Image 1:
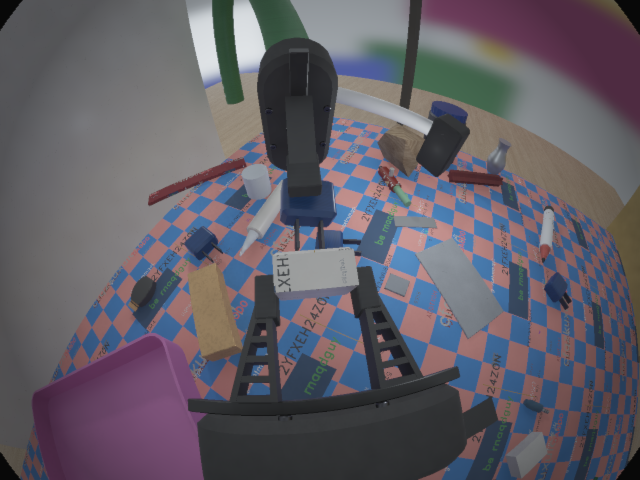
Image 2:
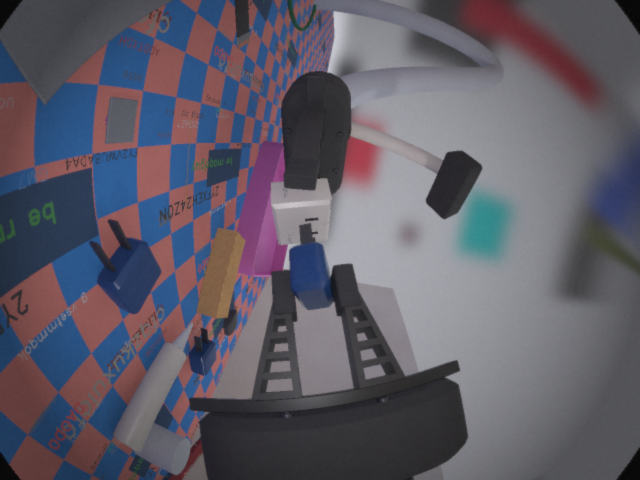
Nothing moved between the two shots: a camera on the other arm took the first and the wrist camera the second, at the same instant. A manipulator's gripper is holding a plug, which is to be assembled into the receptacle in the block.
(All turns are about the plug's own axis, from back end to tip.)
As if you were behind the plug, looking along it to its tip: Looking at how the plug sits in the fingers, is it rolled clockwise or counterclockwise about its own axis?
counterclockwise
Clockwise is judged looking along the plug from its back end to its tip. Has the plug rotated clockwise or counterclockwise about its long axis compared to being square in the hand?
counterclockwise
